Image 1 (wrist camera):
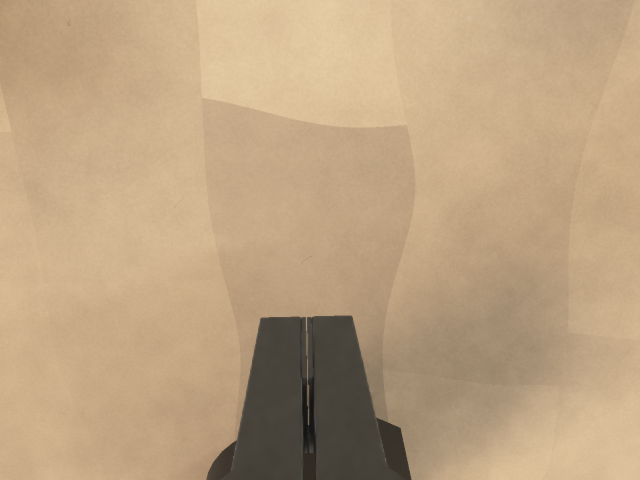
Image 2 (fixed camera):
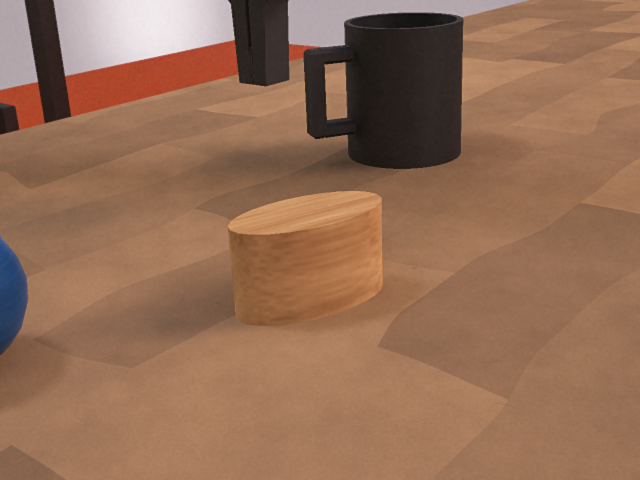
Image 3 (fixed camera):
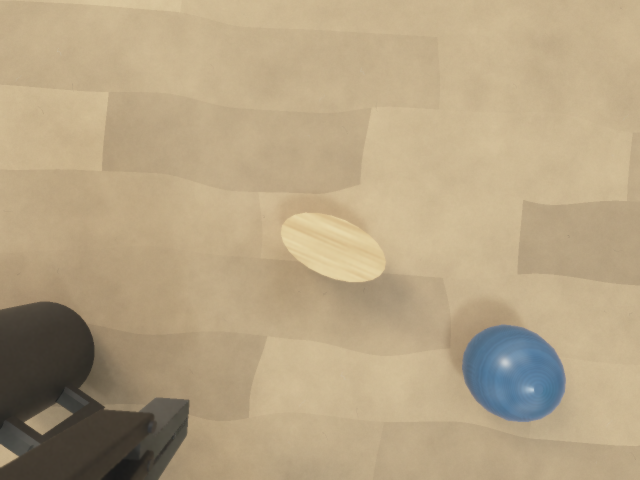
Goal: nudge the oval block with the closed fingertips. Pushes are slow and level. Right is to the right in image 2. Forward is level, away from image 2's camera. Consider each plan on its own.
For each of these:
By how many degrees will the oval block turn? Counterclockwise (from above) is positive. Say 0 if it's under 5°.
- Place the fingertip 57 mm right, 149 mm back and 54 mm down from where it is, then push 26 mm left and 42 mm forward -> 53
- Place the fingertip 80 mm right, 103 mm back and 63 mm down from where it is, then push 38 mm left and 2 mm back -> 23
